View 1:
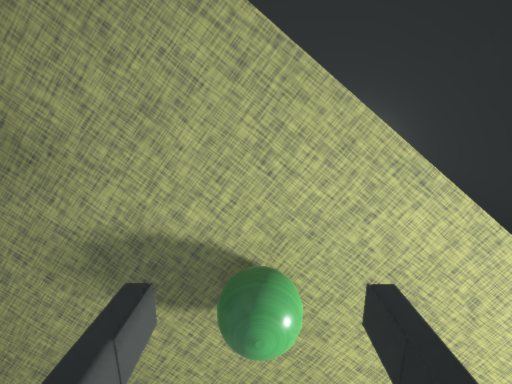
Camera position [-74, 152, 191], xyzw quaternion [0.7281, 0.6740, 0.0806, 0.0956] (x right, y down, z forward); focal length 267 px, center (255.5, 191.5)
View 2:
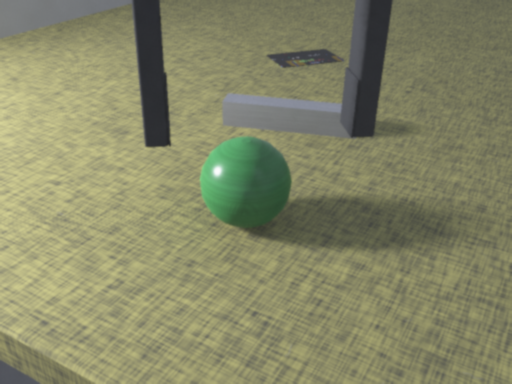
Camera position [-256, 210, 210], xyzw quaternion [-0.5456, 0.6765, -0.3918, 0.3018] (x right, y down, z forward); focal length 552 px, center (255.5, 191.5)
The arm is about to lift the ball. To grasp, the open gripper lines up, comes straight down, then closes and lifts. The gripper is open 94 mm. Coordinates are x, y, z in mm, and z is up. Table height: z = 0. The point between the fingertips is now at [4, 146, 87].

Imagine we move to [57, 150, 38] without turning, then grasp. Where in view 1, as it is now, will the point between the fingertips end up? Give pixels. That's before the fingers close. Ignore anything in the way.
[271, 322]

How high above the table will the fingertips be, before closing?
38 mm

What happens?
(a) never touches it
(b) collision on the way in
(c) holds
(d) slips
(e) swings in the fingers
c

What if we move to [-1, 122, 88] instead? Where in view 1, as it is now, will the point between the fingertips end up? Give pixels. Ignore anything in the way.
[203, 297]

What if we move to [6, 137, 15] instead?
[246, 240]

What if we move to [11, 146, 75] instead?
[260, 299]

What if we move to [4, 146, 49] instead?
[259, 260]

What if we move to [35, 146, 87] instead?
[263, 358]

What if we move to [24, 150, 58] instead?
[268, 301]
